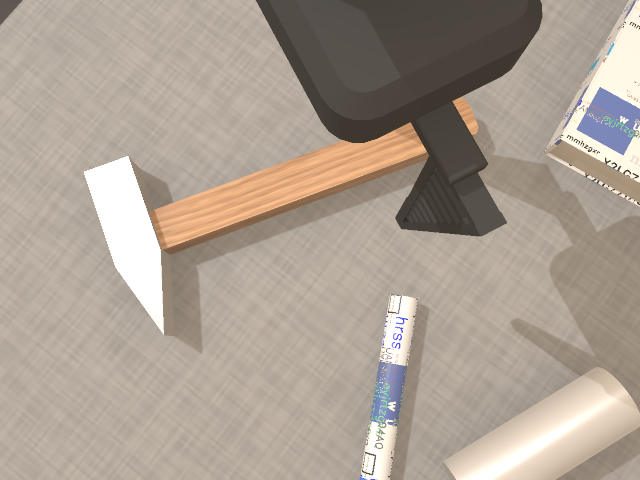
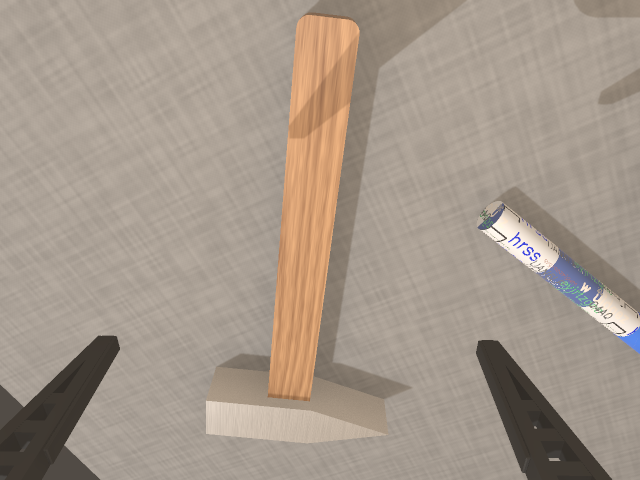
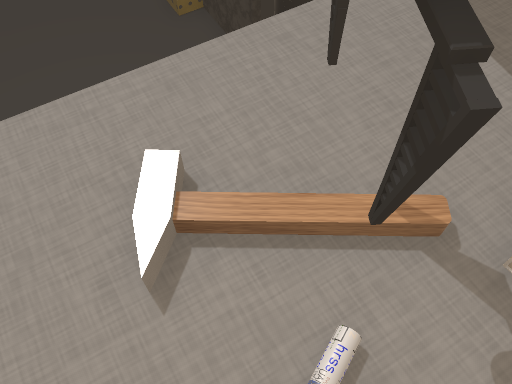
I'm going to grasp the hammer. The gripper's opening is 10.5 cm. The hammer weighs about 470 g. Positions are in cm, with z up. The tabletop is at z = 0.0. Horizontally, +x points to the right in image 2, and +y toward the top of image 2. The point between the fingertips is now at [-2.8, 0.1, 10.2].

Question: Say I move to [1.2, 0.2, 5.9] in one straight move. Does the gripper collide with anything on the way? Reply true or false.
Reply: false
